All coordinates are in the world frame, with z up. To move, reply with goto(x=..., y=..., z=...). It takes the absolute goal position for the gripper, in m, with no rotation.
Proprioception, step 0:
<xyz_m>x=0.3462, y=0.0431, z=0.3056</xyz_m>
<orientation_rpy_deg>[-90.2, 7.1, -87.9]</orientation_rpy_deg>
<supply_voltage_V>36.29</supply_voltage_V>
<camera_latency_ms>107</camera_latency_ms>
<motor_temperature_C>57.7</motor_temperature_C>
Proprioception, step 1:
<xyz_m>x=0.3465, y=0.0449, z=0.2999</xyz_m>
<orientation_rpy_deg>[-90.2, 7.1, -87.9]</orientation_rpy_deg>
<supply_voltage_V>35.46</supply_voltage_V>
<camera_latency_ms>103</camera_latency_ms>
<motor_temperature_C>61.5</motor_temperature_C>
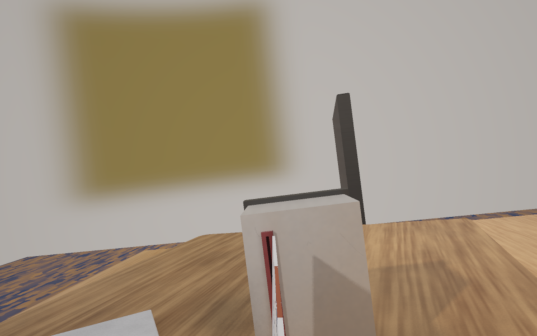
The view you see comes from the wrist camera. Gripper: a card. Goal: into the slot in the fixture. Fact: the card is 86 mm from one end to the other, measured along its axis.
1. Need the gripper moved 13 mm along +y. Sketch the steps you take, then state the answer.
Now at x=0.3465, y=0.0449, z=0.2999
Move by x=0.0000, y=0.0130, z=0.0000
x: 0.3465 + 0.0000 = 0.3465
y: 0.0449 + 0.0130 = 0.0579
z: 0.2999 + 0.0000 = 0.2999
Answer: goto(x=0.3465, y=0.0579, z=0.2999)
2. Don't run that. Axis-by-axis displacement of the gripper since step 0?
x=0.0003, y=0.0018, z=-0.0057
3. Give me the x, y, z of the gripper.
x=0.3465, y=0.0449, z=0.2999
